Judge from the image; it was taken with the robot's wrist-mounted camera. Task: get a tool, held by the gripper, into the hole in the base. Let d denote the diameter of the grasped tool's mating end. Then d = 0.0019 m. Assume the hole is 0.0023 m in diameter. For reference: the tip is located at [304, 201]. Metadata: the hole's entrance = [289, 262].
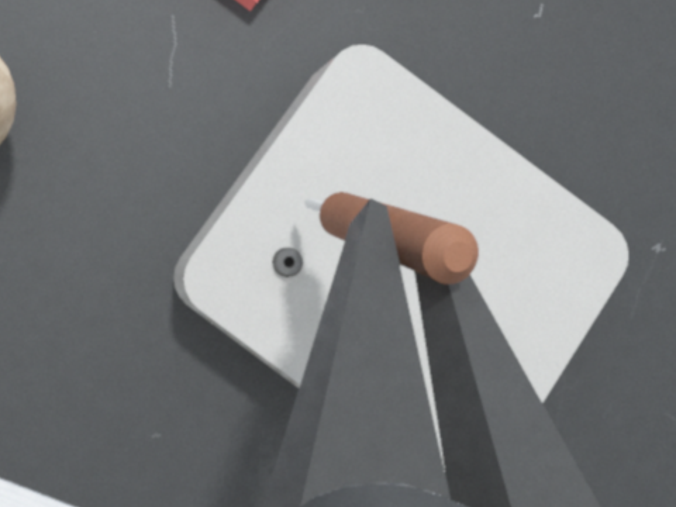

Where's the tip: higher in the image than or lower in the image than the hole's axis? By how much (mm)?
Higher, 11 mm
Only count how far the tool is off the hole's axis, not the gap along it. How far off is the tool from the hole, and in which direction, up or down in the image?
11 mm up
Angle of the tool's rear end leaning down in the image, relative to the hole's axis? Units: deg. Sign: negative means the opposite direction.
11
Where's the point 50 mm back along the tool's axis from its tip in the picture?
[429, 246]
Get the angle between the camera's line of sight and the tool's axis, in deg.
20 deg
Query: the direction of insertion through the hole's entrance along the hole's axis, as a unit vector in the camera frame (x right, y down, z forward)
[-0.11, 0.12, 0.99]
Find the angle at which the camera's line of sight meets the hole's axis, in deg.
13 deg
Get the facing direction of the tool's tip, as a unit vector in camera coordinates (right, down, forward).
[-0.19, -0.06, 0.98]
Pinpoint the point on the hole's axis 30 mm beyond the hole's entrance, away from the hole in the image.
[332, 261]
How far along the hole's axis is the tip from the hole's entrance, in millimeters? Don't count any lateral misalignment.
Can't tell exactly from nearly end-on: probably 0 to 12 mm. A look from the side would settle it.
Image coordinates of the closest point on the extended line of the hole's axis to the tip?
[297, 262]
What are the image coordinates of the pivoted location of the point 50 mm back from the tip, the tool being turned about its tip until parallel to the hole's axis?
[398, 175]
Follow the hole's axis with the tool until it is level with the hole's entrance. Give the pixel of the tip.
[296, 203]
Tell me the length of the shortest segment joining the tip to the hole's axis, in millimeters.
11 mm
